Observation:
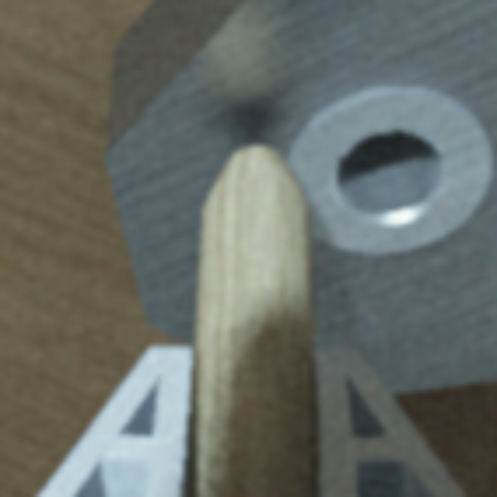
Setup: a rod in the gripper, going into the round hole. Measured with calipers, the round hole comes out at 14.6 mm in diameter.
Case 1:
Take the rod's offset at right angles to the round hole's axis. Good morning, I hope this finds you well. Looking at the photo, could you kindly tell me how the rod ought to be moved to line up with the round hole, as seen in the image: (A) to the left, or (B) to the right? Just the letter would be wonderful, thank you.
B

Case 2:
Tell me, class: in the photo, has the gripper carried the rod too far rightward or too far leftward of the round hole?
It has carried it too far leftward.

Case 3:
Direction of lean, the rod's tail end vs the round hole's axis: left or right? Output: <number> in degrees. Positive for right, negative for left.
-5

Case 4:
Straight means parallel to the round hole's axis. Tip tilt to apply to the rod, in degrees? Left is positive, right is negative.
+5°

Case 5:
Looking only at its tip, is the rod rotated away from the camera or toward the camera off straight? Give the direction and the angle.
Toward the camera, 6°

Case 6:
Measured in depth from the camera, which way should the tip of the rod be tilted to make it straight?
Away from the camera

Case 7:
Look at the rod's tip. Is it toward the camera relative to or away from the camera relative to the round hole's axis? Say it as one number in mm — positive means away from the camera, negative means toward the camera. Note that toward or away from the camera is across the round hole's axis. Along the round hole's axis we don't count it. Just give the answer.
-8
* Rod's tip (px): (257, 168)
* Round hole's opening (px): (390, 178)
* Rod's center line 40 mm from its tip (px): (253, 450)
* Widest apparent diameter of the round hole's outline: 109 px
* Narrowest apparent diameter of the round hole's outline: 81 px
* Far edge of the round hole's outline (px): (395, 218)
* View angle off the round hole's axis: 42°
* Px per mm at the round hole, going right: 7.5
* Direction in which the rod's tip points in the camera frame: [0.01, -0.69, 0.72]
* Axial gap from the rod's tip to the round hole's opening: 4 mm
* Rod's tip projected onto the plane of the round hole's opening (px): (256, 150)
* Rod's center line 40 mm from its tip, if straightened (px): (279, 426)
